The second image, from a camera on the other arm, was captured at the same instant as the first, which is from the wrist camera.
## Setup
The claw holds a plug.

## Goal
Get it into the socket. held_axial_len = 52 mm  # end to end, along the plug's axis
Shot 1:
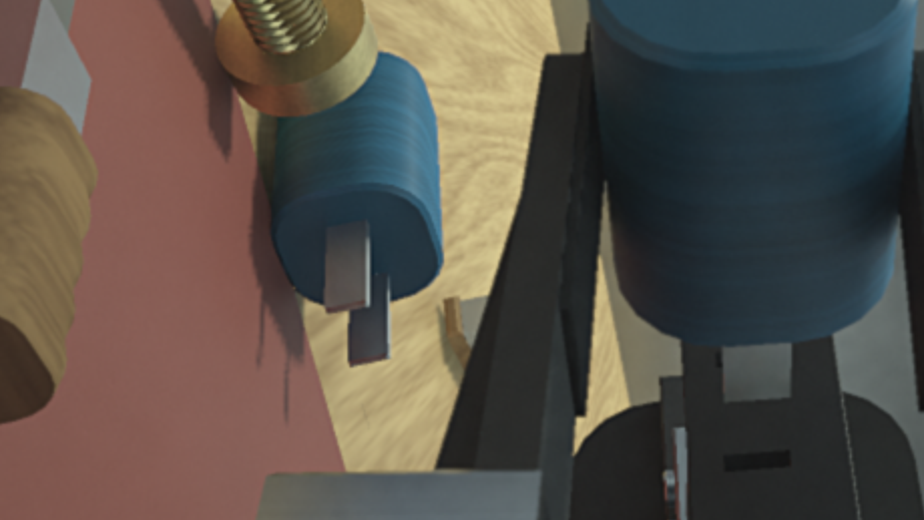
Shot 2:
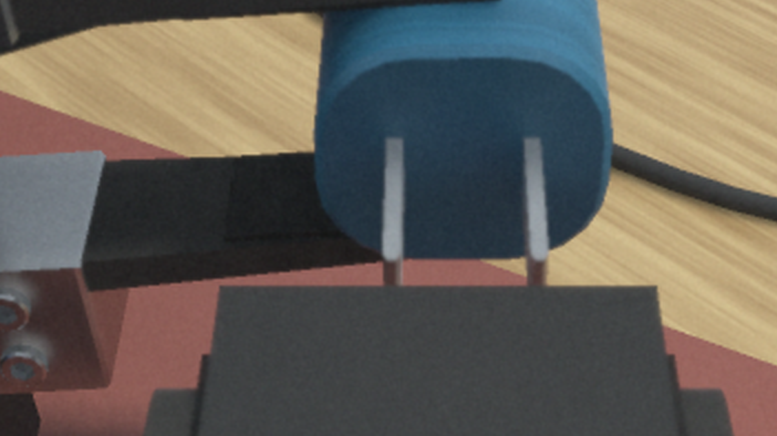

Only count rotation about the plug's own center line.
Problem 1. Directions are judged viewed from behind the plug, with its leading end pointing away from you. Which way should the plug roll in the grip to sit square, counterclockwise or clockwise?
clockwise
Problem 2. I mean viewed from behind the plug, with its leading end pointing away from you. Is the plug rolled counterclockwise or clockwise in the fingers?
counterclockwise
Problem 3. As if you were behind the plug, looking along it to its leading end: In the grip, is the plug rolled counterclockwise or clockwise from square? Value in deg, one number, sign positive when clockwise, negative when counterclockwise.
-4
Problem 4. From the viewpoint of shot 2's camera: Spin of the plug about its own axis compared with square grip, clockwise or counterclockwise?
clockwise
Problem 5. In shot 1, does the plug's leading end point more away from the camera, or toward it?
away
